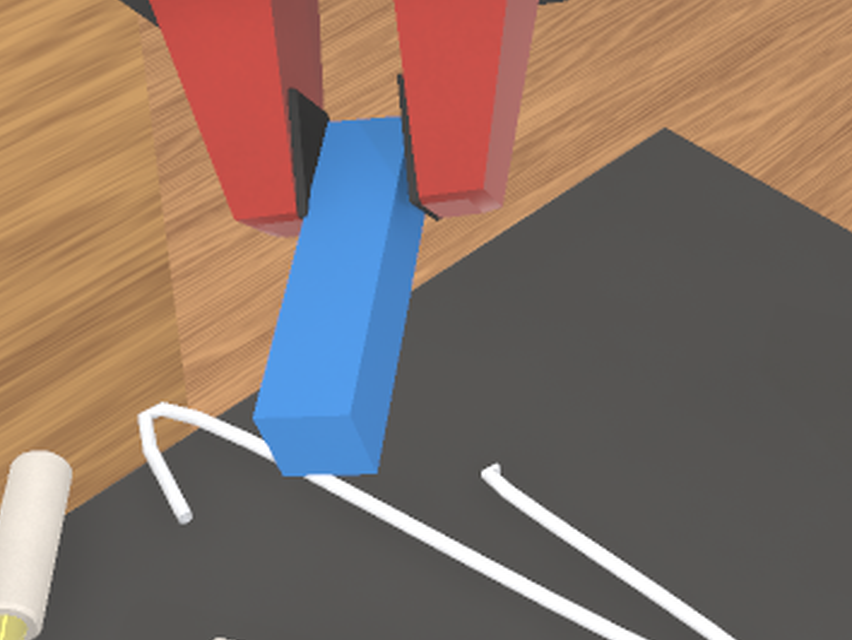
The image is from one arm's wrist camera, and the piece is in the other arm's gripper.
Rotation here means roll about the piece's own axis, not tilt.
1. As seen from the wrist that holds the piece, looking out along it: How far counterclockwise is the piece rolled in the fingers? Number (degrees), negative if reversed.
-2
